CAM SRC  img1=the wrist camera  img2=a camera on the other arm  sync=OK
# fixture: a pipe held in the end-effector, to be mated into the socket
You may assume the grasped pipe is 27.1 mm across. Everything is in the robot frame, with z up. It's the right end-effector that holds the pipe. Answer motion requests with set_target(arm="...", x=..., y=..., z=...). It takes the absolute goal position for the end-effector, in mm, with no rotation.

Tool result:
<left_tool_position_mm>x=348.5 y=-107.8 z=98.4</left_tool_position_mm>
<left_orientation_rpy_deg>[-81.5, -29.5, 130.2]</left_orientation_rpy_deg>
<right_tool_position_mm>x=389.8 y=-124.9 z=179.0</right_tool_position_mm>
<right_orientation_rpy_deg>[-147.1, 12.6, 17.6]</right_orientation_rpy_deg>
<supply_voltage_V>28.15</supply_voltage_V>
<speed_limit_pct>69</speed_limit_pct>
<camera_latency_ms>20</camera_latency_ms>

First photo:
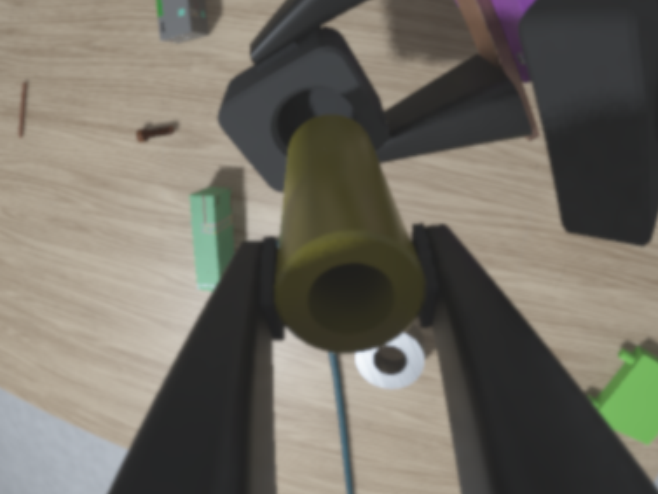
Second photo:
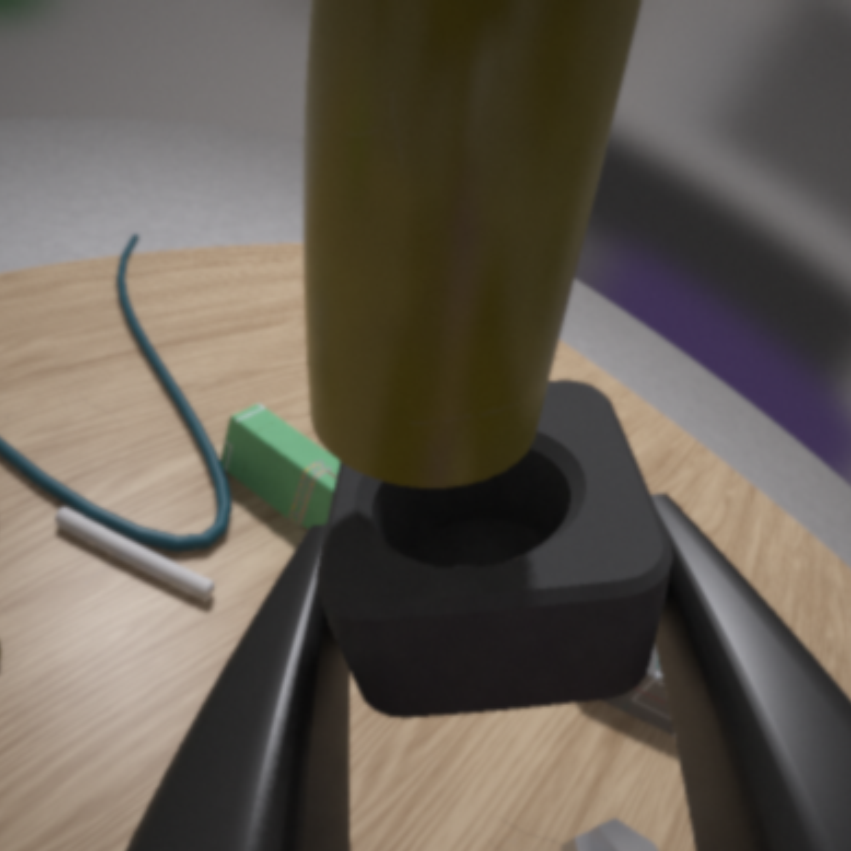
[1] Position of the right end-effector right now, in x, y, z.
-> x=389.8 y=-124.9 z=179.0
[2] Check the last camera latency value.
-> 20 ms
